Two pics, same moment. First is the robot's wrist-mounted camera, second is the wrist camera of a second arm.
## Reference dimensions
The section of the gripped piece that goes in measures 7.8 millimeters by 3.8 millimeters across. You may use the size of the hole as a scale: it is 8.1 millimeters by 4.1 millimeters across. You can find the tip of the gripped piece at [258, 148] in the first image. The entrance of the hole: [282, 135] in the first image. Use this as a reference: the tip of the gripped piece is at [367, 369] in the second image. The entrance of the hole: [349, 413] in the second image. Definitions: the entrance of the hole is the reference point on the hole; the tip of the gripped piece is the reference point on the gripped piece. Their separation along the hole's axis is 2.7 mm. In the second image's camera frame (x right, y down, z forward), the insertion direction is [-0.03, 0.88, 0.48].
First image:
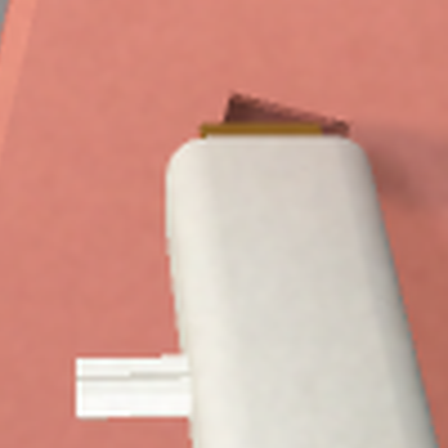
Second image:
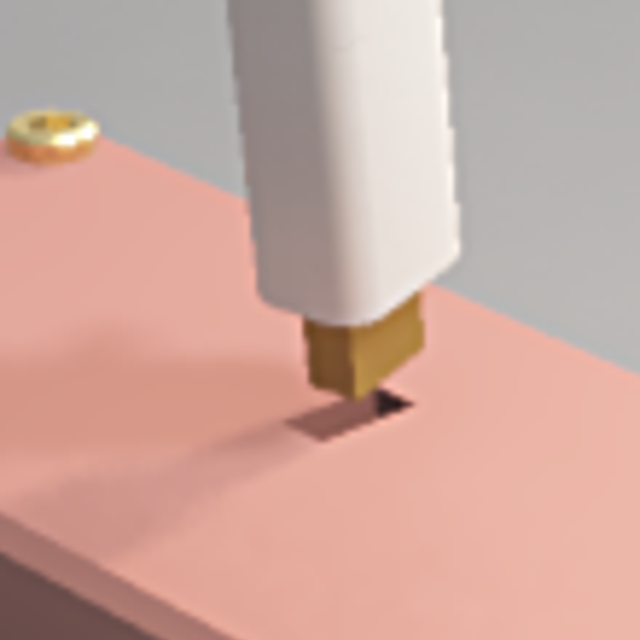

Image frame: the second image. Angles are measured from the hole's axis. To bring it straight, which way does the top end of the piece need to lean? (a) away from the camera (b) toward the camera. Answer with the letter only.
a
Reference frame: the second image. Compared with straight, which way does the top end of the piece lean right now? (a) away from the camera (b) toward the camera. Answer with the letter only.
b
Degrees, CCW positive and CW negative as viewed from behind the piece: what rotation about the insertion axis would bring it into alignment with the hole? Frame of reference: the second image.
-13.6°
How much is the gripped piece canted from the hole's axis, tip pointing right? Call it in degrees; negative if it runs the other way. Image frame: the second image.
3.0
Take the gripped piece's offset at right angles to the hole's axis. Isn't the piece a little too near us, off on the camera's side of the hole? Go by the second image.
No
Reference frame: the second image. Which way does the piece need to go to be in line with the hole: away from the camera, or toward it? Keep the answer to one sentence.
It needs to go toward the camera.
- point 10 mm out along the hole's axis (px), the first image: [282, 212]
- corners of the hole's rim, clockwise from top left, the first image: [231, 92], [350, 123], [333, 177], [215, 147]
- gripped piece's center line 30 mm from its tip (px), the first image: [304, 403]
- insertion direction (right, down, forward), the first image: [-0.02, -0.66, 0.75]
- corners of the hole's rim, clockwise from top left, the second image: [281, 422], [375, 385], [417, 404], [322, 442]
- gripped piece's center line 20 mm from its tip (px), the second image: [342, 91]
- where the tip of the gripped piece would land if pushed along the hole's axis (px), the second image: [369, 406]
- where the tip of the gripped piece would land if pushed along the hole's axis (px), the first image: [258, 128]
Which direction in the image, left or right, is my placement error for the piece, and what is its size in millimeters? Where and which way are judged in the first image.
Left, 1.6 mm
